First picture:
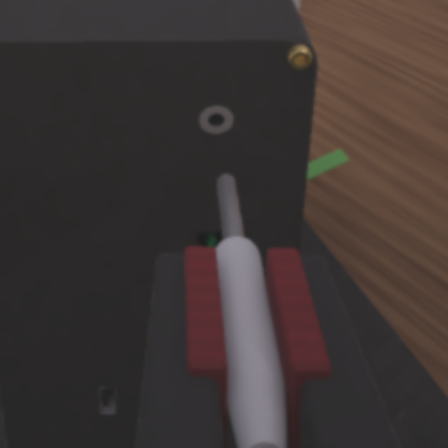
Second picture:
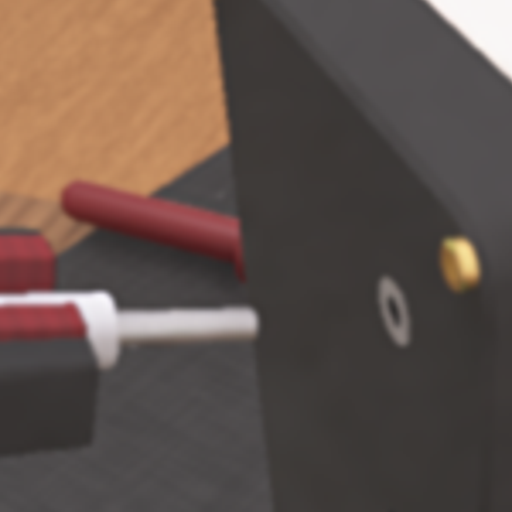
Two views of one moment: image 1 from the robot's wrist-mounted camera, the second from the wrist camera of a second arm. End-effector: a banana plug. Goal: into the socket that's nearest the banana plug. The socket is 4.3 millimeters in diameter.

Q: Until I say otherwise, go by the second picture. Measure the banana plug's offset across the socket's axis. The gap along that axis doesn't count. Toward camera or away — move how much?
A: 2.4 mm away from the camera.

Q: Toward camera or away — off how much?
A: 2.4 mm toward the camera.

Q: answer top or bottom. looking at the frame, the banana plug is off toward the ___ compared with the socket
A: top

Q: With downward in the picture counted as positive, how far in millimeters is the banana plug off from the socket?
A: -3.0 mm

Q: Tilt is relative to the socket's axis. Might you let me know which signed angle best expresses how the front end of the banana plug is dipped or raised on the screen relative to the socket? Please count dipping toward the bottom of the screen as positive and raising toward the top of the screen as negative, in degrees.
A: +12°

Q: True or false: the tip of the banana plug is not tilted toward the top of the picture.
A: True

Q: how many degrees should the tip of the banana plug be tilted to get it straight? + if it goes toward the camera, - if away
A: +8°

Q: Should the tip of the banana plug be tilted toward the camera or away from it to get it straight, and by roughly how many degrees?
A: Toward the camera, 8°
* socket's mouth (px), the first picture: [216, 119]
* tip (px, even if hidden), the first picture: [225, 181]
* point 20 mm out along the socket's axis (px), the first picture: [226, 202]
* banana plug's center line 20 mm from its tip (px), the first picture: [238, 271]
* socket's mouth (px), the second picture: [394, 311]
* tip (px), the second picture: [255, 325]
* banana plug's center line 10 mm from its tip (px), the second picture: [175, 328]
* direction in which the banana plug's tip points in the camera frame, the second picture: [0.86, -0.11, 0.50]
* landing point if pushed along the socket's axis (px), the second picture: [393, 287]
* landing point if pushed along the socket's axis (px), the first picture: [216, 107]
